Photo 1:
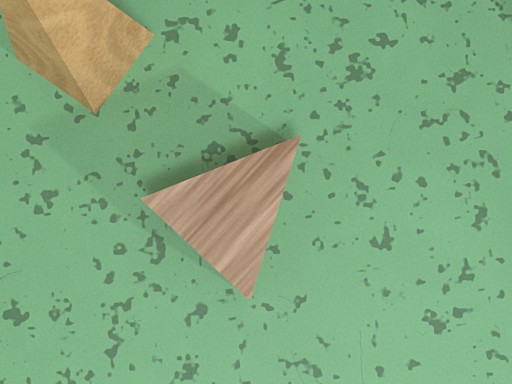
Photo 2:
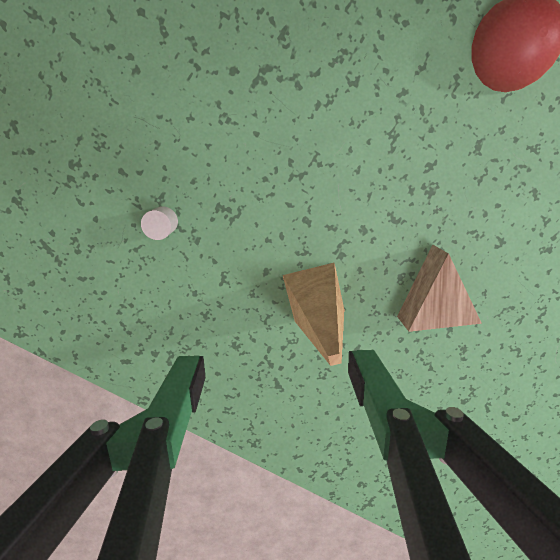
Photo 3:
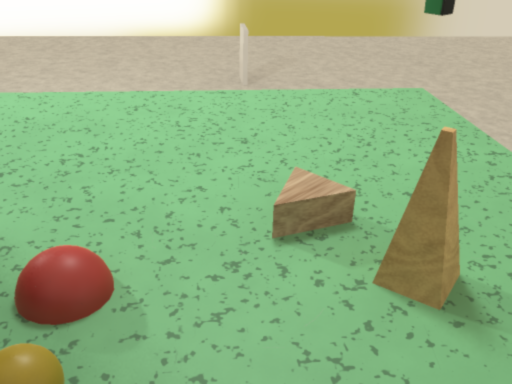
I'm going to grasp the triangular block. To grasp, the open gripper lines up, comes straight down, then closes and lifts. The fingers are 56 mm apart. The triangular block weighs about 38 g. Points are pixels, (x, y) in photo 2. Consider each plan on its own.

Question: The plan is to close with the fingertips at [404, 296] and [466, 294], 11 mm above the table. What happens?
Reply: It's held firmly, and lifts cleanly.

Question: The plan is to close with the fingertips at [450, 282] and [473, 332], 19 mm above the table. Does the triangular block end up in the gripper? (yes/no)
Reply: no

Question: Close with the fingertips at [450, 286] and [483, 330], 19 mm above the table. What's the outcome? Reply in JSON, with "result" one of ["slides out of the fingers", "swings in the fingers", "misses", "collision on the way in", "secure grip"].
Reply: {"result": "collision on the way in"}

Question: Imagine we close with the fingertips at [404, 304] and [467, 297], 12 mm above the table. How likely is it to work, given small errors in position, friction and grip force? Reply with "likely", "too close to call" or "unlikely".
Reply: likely
